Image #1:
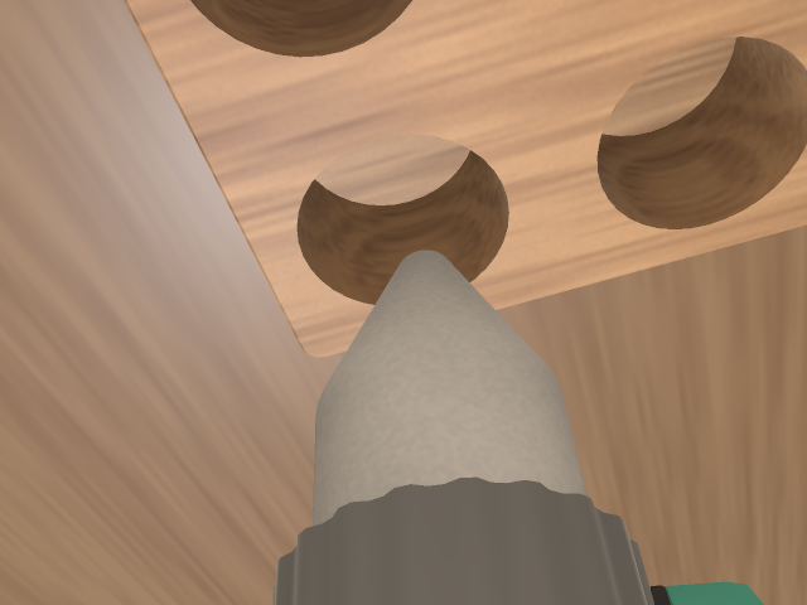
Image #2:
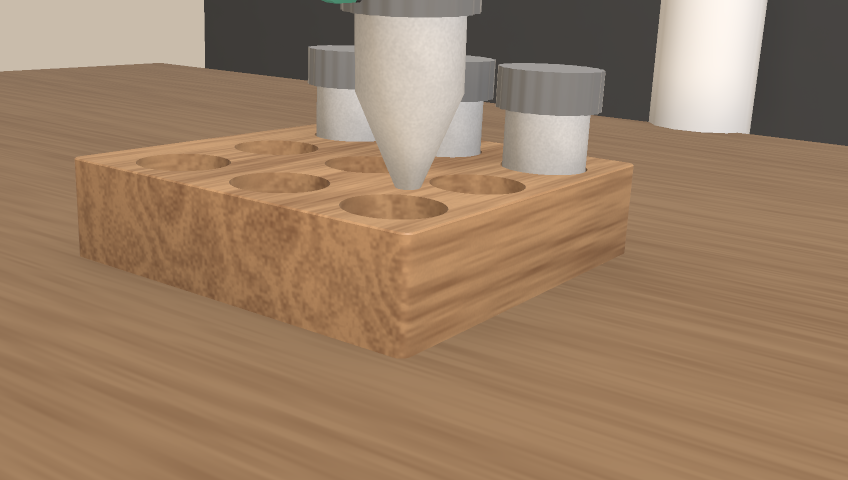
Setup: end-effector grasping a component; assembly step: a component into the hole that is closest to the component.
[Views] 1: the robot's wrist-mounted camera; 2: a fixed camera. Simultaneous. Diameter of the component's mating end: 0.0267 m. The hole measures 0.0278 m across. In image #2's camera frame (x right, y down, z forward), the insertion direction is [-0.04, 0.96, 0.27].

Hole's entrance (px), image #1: x=404, y=227
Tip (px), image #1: x=424, y=269
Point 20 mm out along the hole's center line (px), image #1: x=423, y=332
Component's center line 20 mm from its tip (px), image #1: x=436, y=389
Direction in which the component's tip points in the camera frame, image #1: [-0.05, -0.68, 0.73]
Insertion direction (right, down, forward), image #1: [-0.11, -0.65, 0.75]
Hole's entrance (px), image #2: x=393, y=206
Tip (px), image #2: x=407, y=186
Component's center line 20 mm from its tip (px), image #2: x=409, y=107
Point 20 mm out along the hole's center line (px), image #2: x=396, y=127
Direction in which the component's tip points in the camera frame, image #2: [-0.02, 0.94, 0.33]
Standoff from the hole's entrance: 5.5 mm
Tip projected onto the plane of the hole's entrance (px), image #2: x=407, y=207
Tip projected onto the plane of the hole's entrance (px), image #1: x=419, y=243

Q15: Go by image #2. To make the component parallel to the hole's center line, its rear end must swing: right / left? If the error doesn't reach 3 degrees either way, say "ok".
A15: ok

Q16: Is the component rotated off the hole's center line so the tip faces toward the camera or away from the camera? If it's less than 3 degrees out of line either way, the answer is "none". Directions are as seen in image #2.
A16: Away

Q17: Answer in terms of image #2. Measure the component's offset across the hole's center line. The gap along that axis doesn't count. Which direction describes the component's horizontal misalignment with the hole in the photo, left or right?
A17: Right

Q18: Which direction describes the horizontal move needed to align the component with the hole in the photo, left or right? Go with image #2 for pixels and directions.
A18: Left

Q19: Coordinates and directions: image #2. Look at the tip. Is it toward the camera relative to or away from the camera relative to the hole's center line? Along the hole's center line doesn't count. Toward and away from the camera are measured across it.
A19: Toward

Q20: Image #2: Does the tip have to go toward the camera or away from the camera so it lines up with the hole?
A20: Away
